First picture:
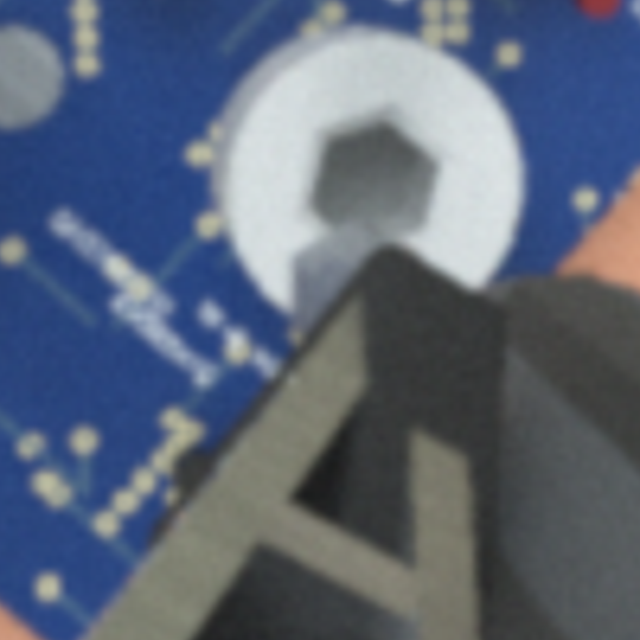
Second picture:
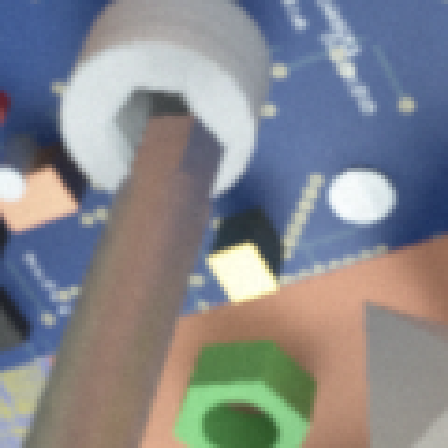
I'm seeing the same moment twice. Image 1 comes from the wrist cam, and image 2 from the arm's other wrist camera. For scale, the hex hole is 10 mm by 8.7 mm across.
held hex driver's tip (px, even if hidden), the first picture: [351, 286]
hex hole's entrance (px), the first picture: [377, 188]
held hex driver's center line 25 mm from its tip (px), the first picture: [409, 354]
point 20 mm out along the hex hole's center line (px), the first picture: [422, 228]
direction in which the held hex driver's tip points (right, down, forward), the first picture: [-0.26, 0.00, 0.97]
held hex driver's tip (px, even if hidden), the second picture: [181, 146]
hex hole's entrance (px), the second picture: [155, 129]
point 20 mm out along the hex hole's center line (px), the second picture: [114, 241]
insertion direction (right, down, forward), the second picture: [0.28, -0.68, 0.68]
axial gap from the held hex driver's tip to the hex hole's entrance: 8.8 mm
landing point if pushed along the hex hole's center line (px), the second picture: [197, 99]
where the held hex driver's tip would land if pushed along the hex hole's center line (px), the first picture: [334, 266]

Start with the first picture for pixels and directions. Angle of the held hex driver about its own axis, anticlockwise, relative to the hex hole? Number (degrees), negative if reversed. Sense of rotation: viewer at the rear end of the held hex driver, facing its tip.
11.6

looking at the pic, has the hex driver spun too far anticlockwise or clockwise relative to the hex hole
anticlockwise

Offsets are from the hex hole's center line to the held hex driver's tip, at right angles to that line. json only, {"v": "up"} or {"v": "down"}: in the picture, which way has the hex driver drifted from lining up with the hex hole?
{"v": "down"}

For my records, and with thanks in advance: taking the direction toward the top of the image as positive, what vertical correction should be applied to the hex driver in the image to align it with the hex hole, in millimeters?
+5.4 mm
